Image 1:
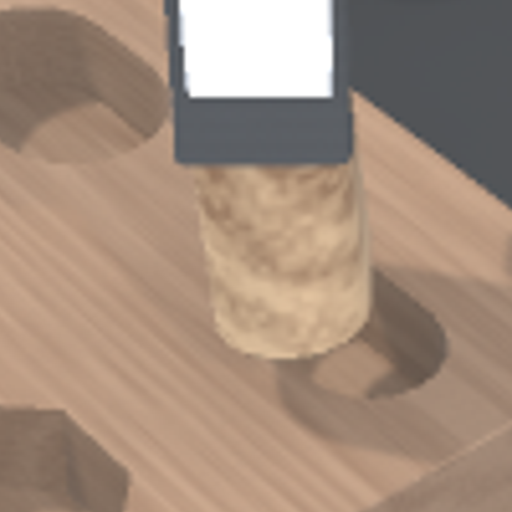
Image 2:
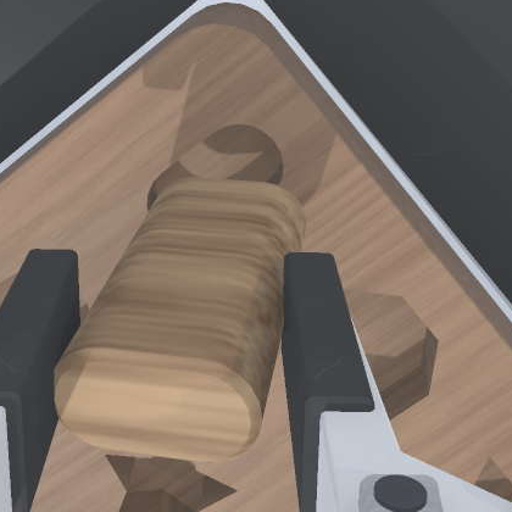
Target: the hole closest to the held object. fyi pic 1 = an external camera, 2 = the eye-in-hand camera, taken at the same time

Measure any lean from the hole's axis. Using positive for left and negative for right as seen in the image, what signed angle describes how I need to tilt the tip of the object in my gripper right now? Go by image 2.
6°
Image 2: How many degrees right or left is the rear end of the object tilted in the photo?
6° left.
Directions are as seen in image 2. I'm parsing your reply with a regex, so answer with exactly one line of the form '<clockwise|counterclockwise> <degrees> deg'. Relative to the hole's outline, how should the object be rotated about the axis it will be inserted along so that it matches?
counterclockwise 40 deg
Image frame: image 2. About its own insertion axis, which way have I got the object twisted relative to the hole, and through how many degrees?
Clockwise, through 40 degrees.
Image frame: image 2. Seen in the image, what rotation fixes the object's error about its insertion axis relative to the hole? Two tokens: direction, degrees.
anticlockwise 40
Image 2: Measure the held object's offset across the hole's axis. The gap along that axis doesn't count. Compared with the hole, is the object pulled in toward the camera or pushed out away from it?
Pushed out
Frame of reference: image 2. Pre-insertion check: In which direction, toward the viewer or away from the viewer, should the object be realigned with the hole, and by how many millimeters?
Toward the viewer, 3.0 mm
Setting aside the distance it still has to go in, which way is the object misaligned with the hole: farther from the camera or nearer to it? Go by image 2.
Farther
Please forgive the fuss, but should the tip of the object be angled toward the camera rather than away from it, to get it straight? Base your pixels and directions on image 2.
No
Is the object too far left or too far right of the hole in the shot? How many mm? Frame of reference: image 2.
Right, 3.9 mm
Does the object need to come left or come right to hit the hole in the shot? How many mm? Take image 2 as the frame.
Left, 3.9 mm
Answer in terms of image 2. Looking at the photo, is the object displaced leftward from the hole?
No
